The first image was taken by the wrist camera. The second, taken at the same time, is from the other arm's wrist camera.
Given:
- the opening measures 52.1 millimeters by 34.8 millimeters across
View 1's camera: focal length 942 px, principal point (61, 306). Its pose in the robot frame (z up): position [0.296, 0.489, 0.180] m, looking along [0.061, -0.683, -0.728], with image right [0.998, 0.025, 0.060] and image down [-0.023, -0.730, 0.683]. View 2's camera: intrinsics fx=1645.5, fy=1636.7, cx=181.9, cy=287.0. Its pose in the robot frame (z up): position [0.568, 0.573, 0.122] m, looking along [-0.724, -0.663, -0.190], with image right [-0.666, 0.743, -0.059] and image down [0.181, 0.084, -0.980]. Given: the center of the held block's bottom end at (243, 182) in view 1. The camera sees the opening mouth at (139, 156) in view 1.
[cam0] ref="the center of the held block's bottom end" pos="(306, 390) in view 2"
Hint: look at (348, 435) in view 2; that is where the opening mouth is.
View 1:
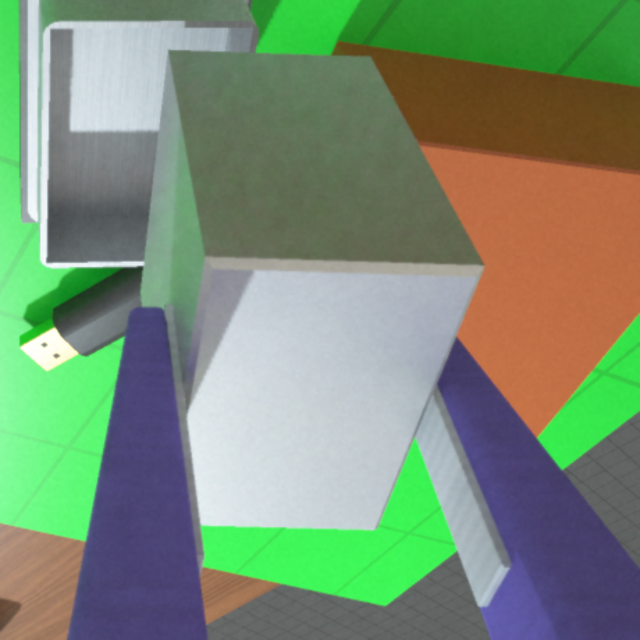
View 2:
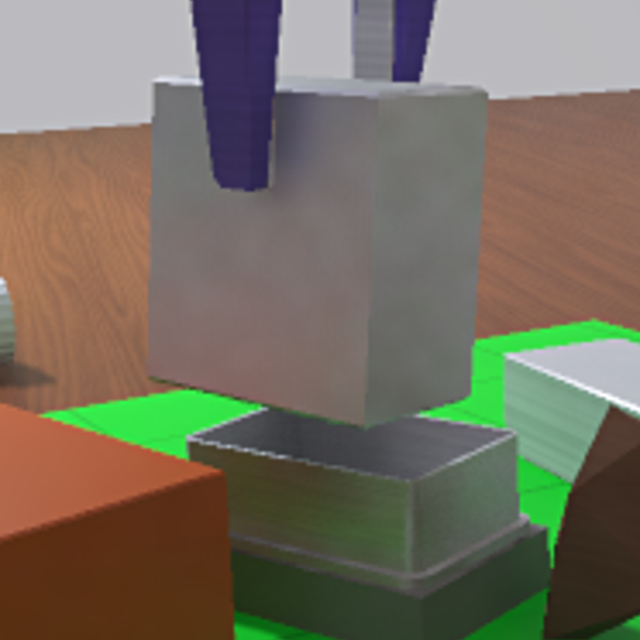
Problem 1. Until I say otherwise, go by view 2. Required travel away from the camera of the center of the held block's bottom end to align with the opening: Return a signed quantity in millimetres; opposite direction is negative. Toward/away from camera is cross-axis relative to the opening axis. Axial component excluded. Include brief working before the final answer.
View 2: leading end at (306, 390), opening at (348, 435)
View 1: leading end at (243, 182), opening at (139, 156)
Let g be the gap along the axis, d the offset away from view 2's camera, and s the offset to the right in view 2
s ≈ -7.6 mm
In view 2 it looks 8.4 mm out along the axis: 0.96 g + 0.28 d = 8.4
In view 1 it looks 17.0 mm across the axis (right is positive): -0.92 d - 0.39 s = 17.0
Solving: g = 13.2 mm, d = -15.3 mm
=> 15.3
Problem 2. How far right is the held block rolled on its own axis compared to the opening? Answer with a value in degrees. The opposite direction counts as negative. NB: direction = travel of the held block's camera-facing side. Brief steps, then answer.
Across its leading end, its midline runs from (208, 369) to (414, 414)
Matched to the opening, that would run from (207, 369) to (415, 414)
So it's rolled about 1° left
=> -1
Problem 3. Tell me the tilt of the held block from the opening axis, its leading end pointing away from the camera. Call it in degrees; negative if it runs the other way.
-1
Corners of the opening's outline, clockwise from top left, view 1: (50, 28), (253, 27), (212, 260), (46, 263)
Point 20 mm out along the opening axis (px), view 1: (153, 221)
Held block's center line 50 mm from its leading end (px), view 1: (294, 380)
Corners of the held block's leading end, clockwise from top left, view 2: (154, 381), (259, 357), (463, 400), (362, 430)
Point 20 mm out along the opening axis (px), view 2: (344, 334)
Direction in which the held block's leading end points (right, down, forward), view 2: [-0.02, 0.98, 0.17]
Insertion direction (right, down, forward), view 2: [0.06, 0.98, 0.19]
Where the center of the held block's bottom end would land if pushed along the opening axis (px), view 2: (309, 459)
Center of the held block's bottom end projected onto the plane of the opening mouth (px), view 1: (229, 140)
